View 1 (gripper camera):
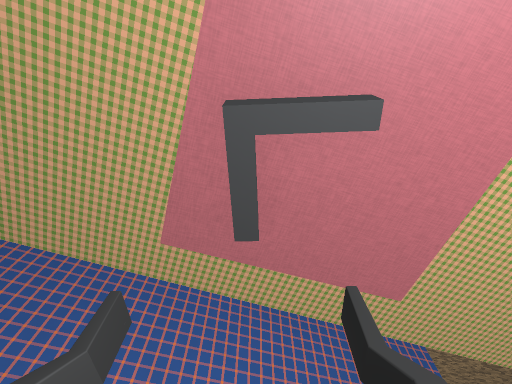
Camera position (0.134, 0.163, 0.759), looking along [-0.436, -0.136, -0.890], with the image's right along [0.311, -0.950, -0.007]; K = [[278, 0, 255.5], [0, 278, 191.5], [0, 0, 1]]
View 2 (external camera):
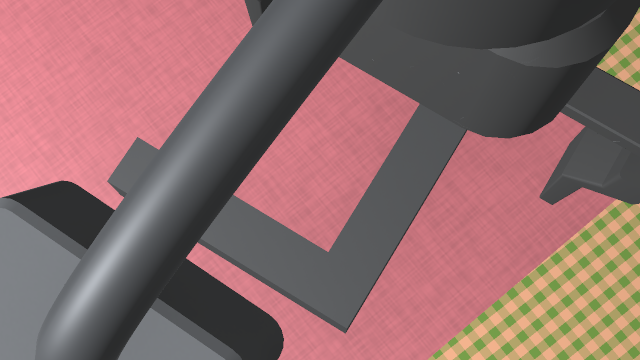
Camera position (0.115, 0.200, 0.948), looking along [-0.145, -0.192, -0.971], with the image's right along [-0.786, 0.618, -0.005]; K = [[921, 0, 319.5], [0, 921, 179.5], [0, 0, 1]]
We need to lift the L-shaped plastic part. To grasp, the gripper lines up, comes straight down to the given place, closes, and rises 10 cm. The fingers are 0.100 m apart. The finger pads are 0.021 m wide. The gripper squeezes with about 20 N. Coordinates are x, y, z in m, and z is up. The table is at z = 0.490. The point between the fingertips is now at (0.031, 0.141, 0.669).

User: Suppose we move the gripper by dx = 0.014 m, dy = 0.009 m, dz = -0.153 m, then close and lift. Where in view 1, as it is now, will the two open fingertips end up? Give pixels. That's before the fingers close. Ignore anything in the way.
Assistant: (187, 158) and (295, 155)

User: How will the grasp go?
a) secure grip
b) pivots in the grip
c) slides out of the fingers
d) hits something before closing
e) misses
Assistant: a

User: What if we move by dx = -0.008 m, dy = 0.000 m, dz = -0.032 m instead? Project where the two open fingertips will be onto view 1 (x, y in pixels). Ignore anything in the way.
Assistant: (148, 270) and (321, 266)

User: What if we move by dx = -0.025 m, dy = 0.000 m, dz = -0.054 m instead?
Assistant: (156, 265) and (304, 262)

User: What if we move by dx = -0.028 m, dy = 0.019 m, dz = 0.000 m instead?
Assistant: (83, 335) and (283, 332)

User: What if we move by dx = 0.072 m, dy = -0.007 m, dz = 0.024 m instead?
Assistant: (142, 214) and (508, 204)

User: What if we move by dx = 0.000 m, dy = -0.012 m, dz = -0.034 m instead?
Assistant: (172, 263) and (346, 259)

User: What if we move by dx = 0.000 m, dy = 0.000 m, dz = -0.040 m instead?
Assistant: (155, 251) and (324, 247)

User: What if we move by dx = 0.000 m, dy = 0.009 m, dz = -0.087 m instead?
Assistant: (164, 207) and (300, 203)

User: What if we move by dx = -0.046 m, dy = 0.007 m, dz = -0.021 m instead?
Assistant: (120, 325) and (287, 322)
